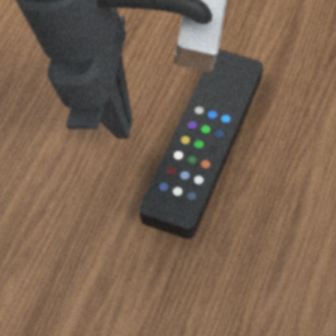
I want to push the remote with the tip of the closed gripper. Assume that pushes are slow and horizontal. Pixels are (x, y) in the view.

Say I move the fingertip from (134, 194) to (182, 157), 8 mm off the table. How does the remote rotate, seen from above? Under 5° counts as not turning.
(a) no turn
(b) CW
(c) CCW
c
